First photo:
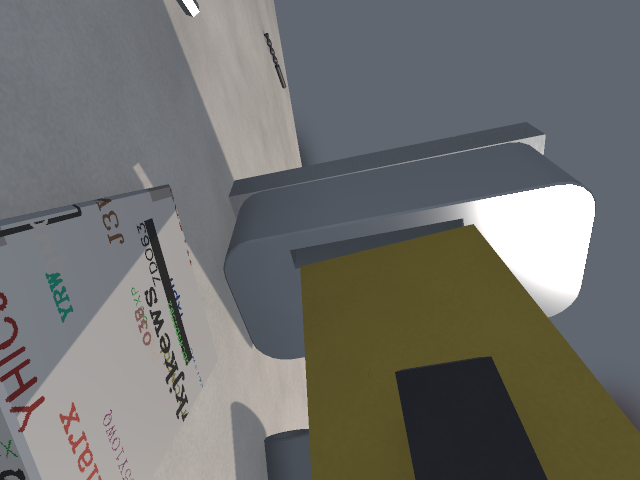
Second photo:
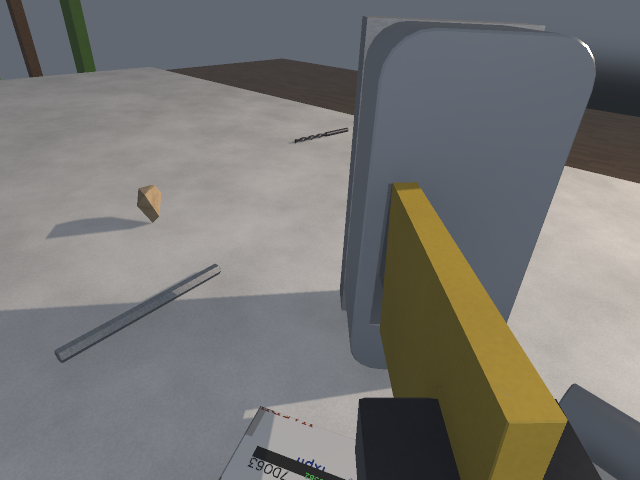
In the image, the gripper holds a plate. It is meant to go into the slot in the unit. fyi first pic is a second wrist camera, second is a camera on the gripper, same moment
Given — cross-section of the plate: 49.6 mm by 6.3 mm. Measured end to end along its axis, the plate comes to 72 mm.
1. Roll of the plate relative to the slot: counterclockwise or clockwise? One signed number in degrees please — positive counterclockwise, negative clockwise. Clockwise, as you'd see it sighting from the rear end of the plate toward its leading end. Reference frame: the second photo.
2

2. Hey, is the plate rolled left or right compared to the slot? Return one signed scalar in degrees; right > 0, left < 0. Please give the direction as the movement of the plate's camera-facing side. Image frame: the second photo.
-2

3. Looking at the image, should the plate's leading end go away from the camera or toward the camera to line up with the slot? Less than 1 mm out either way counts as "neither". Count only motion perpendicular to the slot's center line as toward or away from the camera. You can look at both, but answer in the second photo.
Away

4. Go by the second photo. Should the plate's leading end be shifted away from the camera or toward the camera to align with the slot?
Away

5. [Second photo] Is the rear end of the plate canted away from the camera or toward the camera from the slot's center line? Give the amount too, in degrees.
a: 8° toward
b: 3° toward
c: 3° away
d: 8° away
b

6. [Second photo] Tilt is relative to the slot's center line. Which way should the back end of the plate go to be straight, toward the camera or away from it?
Away from the camera, by 3°.
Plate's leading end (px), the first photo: (387, 254)
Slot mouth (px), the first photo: (376, 245)
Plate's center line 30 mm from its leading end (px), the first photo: (416, 329)
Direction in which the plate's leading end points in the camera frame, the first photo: [-0.07, -0.53, 0.85]
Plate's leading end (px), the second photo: (396, 263)
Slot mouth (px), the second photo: (390, 262)
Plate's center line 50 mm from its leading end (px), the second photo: (445, 409)
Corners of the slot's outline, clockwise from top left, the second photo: (389, 184), (414, 185), (390, 324), (370, 324)
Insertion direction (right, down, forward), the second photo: [-0.01, -0.51, 0.86]
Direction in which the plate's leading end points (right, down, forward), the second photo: [-0.01, -0.47, 0.88]
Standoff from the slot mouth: 4.2 mm
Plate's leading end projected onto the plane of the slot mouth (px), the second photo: (393, 255)
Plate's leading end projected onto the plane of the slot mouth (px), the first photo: (384, 246)

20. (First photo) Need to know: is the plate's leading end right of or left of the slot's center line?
Right
